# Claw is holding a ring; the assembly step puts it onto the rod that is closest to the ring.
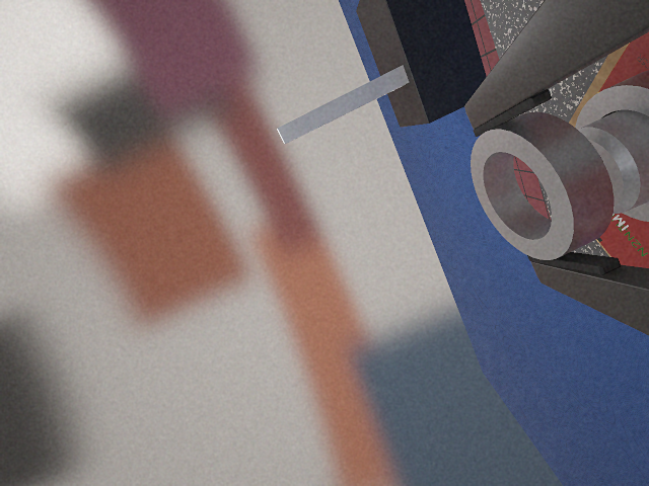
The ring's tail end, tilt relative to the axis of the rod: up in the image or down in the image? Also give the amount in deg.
1.9° down
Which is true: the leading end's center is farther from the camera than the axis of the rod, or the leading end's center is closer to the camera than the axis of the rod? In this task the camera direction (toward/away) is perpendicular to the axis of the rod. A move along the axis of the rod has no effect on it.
closer
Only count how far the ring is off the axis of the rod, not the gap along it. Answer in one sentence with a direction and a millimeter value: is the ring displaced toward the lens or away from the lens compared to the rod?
It is displaced 1 mm toward the lens.
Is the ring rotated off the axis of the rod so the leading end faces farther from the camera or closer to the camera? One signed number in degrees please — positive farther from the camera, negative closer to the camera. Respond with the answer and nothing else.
+5.4
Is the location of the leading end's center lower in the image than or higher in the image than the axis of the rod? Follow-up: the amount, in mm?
3 mm higher
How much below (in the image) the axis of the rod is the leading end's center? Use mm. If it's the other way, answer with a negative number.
-3
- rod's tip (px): (588, 174)
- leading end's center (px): (547, 180)
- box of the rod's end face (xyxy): [560, 138, 623, 209]
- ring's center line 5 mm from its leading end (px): (529, 189)
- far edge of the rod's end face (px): (566, 183)
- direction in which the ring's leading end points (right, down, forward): [0.90, -0.43, -0.01]
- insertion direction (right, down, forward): [0.91, -0.41, -0.11]
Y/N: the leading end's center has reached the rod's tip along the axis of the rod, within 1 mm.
no
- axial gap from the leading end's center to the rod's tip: 10 mm
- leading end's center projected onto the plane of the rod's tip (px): (586, 163)
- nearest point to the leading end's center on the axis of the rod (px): (550, 191)
